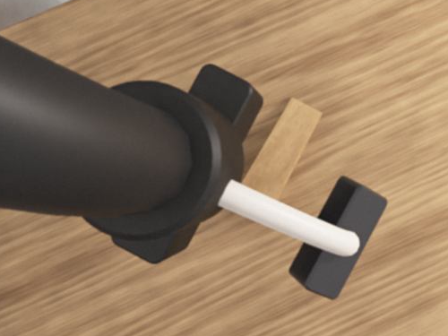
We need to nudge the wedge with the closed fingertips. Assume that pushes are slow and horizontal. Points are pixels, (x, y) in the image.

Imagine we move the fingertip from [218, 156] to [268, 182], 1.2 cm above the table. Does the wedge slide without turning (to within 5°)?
No
